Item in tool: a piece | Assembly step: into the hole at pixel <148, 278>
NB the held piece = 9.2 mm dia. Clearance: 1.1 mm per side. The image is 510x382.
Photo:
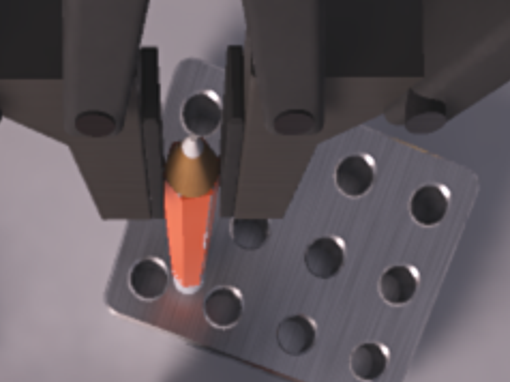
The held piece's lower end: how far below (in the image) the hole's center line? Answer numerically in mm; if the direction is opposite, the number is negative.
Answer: 0.3

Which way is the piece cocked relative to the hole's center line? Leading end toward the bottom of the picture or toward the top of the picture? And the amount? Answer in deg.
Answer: 0°

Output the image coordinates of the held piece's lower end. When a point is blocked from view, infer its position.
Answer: [188, 278]

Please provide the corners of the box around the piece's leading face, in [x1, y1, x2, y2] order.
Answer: [177, 265, 200, 290]

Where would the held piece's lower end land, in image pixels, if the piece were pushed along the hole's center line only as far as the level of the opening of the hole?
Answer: [188, 280]

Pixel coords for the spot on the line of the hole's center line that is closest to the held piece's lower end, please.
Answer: [147, 277]
